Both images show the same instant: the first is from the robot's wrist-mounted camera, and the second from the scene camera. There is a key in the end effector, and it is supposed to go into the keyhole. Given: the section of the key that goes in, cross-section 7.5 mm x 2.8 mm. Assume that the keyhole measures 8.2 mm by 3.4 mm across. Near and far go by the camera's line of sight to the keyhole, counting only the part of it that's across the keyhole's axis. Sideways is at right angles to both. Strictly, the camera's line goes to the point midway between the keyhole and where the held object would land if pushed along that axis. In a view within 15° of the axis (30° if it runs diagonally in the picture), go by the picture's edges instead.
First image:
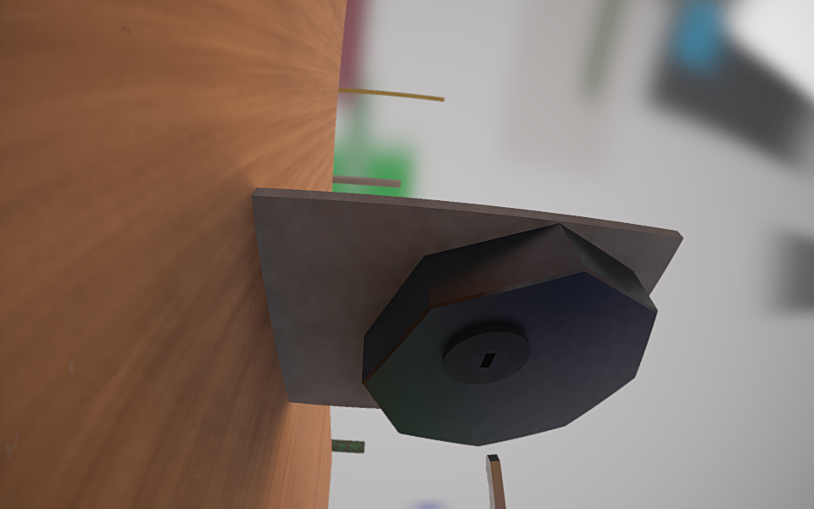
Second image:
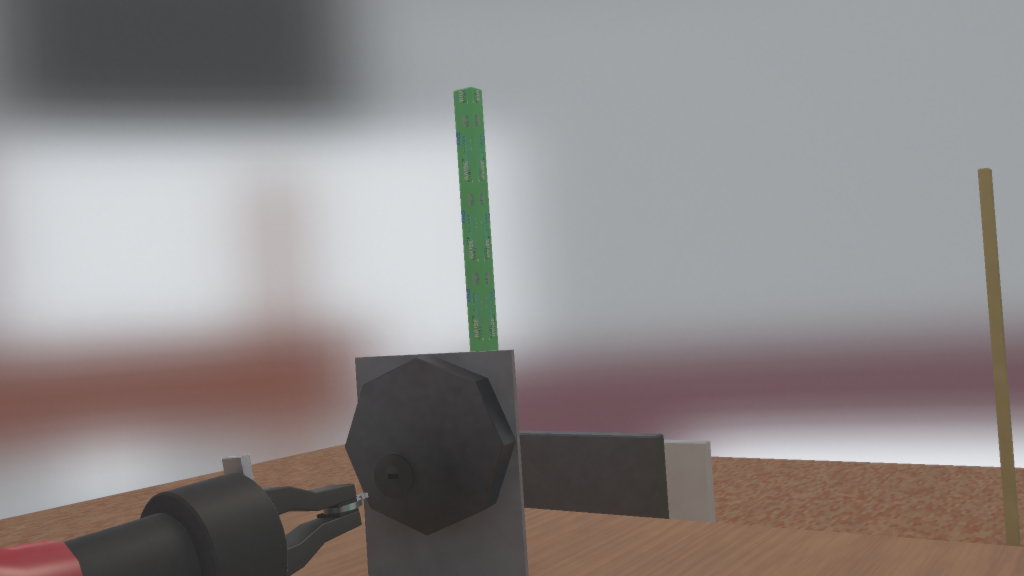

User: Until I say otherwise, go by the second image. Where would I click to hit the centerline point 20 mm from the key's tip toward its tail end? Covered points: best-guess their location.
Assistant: (351, 501)

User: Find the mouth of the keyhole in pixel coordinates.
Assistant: (393, 476)

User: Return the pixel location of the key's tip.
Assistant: (366, 494)

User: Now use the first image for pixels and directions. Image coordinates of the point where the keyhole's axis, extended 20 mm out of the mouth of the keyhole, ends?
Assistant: (498, 412)

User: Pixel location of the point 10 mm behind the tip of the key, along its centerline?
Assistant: (495, 489)

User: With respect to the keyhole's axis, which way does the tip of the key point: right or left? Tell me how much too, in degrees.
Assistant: right, 2°

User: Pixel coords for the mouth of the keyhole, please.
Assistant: (487, 360)

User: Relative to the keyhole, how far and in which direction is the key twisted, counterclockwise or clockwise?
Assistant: It's twisted 7° counterclockwise.

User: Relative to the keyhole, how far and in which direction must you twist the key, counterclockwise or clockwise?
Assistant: Twist it 7° clockwise.

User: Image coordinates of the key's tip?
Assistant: (491, 455)

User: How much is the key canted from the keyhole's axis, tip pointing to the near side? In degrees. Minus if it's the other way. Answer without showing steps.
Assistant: 1

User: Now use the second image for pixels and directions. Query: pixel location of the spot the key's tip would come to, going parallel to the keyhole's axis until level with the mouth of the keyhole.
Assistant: (392, 484)

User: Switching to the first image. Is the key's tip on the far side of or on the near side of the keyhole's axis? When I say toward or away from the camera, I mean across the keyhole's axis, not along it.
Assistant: near side

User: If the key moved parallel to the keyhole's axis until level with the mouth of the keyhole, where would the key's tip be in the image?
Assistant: (474, 358)

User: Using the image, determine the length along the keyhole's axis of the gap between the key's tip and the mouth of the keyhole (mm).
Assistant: 34.5 mm

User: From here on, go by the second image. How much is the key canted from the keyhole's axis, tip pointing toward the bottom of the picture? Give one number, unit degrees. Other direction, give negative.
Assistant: -2

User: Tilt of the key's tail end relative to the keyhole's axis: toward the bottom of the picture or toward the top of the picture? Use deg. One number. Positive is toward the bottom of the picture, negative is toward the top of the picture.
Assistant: 2
